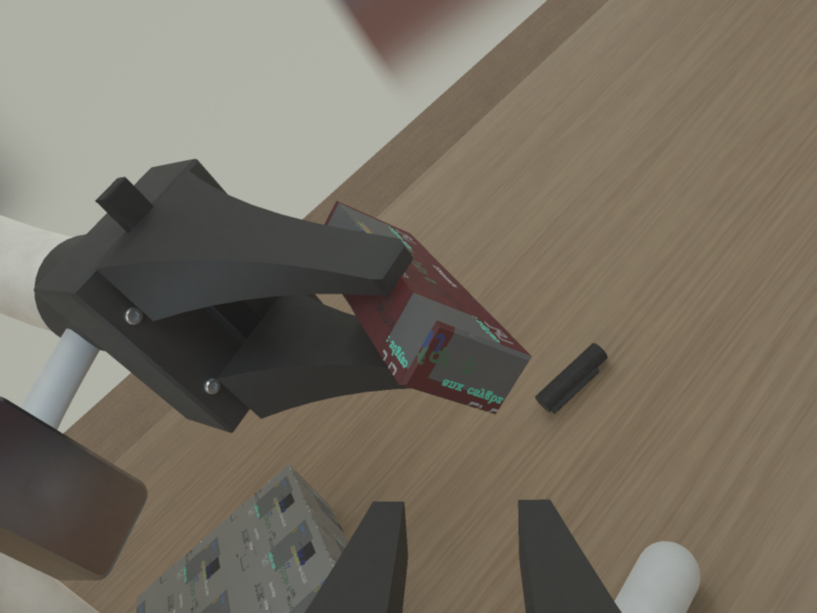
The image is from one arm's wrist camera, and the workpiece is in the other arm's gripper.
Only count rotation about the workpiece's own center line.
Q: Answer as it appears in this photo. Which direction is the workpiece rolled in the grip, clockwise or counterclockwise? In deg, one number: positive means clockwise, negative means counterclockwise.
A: -27
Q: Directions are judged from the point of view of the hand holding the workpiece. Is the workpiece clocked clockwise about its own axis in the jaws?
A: Yes
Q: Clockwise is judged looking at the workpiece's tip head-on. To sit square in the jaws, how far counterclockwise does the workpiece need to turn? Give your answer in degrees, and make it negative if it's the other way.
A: -27
